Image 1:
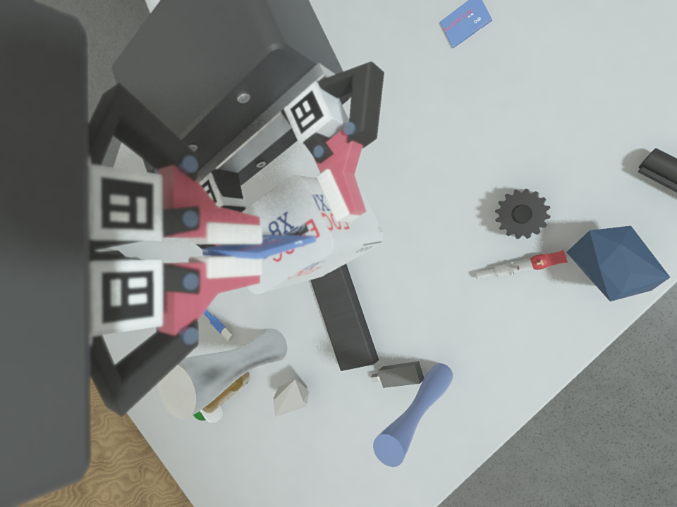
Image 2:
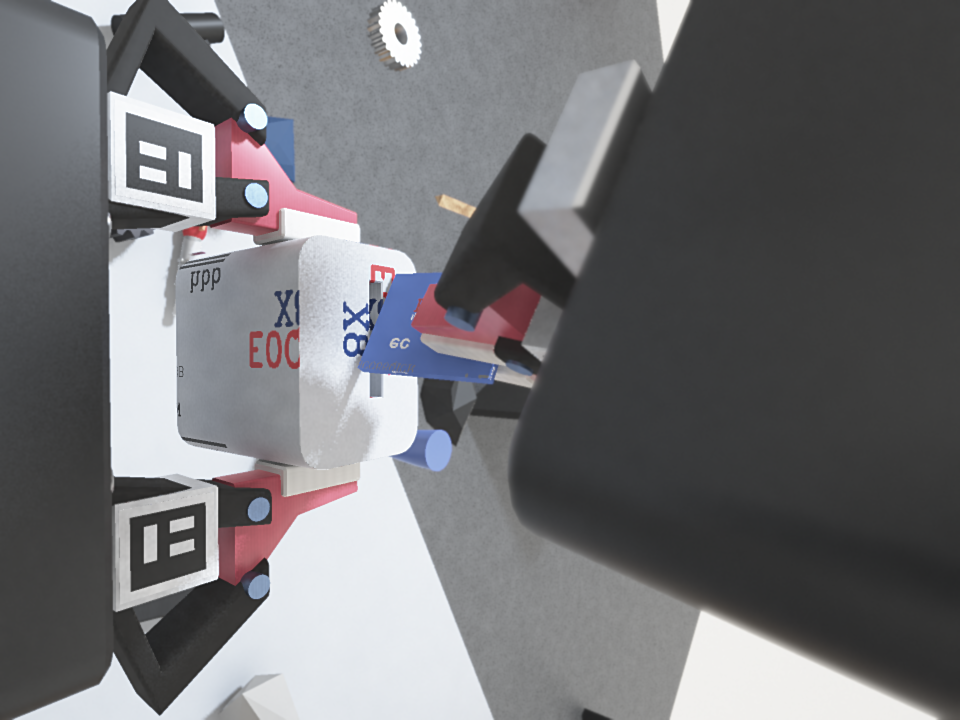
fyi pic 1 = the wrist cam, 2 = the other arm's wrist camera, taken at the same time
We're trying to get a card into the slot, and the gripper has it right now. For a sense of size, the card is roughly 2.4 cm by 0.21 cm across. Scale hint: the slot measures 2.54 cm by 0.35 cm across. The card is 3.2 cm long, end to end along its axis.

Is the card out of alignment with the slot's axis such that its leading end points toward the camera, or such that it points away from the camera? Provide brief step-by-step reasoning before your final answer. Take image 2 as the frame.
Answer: Leading end at (379, 321)
10 mm back along its center line: (415, 322)
If it were straight, that would be at (413, 319)
The difference has a component of 2.7 px away from the camera
At about 3.2 px/mm, that's 2.7 / 3.2 = 0.8 mm
Its tail end leans asin(0.8 / 10) = 5° that way, so its leading end points toward the camera
Final answer: Toward

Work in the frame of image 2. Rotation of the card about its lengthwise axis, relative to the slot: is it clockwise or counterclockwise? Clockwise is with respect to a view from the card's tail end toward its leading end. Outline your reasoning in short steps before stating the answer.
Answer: Across its leading end, its midline runs from (359, 369) to (397, 276)
Matched to the slot, that would run from (377, 375) to (381, 266)
So it's rolled about 29° clockwise
Final answer: Clockwise

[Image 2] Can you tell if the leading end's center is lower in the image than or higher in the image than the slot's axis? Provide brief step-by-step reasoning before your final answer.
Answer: Leading end at (379, 321), slot at (376, 339)
Gap along the axis ≈ 0.6 mm
Pushed straight in, it lands at (377, 321)
Its miss has a component of 18.4 px up in the image
Scale that way ≈ 4.54 px/mm
Offset = 18.4 / 4.54 = 4.1 mm
Final answer: Higher

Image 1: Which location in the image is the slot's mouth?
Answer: (282, 241)

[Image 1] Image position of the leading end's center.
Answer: (289, 238)

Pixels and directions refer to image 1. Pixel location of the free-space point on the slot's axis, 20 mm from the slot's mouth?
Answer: (247, 245)

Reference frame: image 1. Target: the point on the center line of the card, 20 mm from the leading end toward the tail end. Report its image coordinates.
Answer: (254, 247)

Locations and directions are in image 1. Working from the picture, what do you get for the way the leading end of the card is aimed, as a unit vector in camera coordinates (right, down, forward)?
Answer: [0.49, -0.19, 0.85]

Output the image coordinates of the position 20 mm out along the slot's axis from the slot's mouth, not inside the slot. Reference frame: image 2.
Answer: (447, 338)

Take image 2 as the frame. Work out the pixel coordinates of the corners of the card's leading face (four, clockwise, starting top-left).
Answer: (395, 273), (400, 279), (362, 372), (356, 367)

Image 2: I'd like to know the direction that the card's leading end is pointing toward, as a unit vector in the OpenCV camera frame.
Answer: [-0.86, -0.06, 0.50]

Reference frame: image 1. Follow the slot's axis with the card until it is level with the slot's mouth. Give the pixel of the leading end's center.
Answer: (290, 237)

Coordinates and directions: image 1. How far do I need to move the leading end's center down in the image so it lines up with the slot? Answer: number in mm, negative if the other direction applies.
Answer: 1.2
